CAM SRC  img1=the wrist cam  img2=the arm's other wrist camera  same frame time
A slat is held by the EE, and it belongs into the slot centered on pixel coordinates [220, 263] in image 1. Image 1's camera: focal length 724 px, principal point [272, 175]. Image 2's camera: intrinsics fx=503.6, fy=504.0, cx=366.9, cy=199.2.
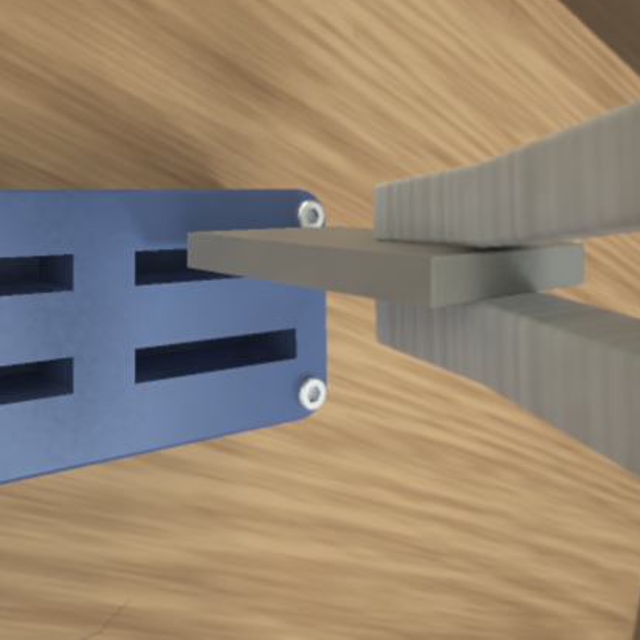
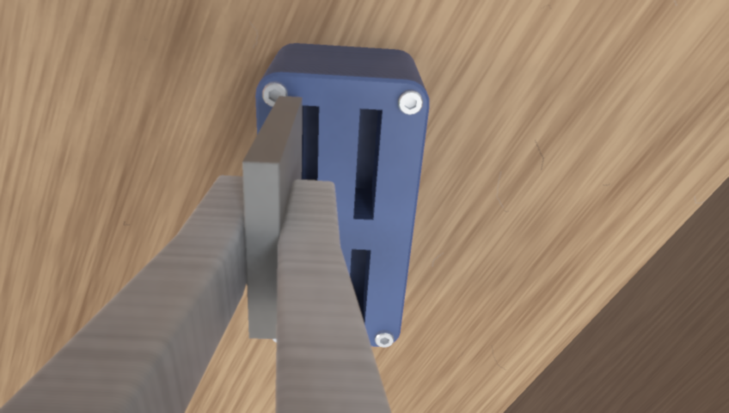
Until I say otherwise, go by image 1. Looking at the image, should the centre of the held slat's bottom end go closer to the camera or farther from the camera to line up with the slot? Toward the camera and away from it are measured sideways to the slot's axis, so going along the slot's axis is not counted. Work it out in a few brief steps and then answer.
Image 1: leading end at [266, 244], slot at [220, 263]
Image 2: leading end at [290, 161], slot at [307, 164]
Let g be the gap along the axis, d the offset away from image 1's camera, and s the offset downward in image 1
s ≈ -4.3 mm
In image 1 it looks 7.7 mm out along the axis: 0.5 g + 0.87 d + 0.03 s = 7.7
In image 2 it looks 0.1 mm out along the axis: 0.43 g - 0.9 d - 0.03 s = 0.1
Solving: g = 8.5 mm, d = 4.1 mm
Answer: Closer
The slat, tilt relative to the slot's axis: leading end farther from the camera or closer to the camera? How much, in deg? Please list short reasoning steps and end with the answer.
If it were straight, the slat would be seen about 33° from end-on
It's seen about 39° from end-on
Its rear end leans 39 - 33 = 6° farther from the camera, so its leading end points closer to the camera
Answer: 6 degrees closer
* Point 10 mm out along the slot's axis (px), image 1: [249, 267]
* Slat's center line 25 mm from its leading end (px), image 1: [368, 255]
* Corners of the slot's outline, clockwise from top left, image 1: [134, 251], [295, 243], [295, 273], [134, 286]
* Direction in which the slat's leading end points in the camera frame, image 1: [-0.64, 0.01, 0.77]
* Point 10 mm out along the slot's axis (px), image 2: [303, 180]
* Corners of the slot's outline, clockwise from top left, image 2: [296, 104], [319, 106], [317, 217], [296, 216]
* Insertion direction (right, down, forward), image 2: [-0.02, -0.48, 0.88]
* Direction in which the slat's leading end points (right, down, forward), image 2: [-0.05, -0.39, 0.92]
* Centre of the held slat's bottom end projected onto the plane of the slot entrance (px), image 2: [294, 148]
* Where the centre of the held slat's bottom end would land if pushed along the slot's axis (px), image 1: [242, 242]
